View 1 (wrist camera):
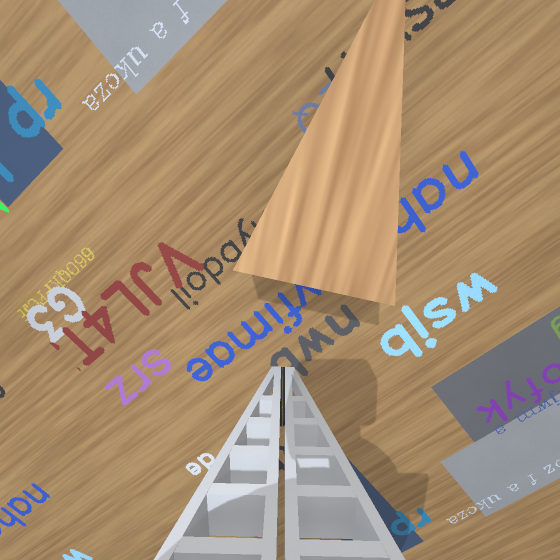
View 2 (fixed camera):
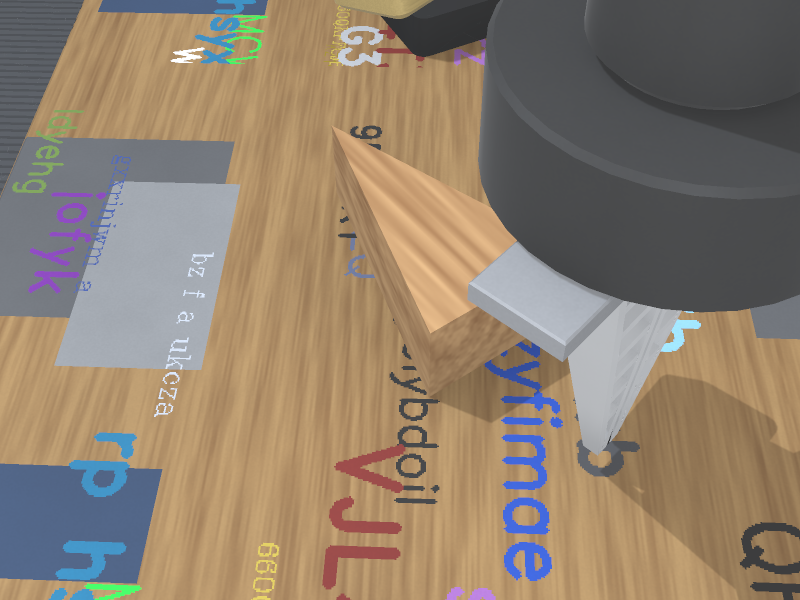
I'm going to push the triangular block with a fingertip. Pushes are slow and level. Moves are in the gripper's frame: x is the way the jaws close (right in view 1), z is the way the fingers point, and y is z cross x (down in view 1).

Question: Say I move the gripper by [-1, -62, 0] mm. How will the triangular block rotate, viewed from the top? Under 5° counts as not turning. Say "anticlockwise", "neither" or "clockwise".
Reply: clockwise
